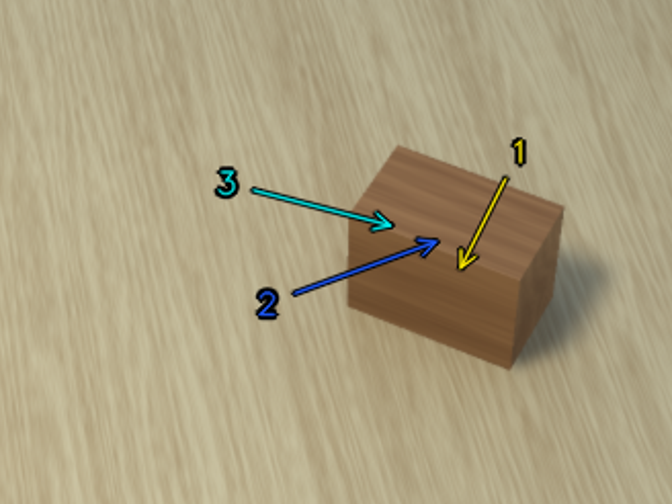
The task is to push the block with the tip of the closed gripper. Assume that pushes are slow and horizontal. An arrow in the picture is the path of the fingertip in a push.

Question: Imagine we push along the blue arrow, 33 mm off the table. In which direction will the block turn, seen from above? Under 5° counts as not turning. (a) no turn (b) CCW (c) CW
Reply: c
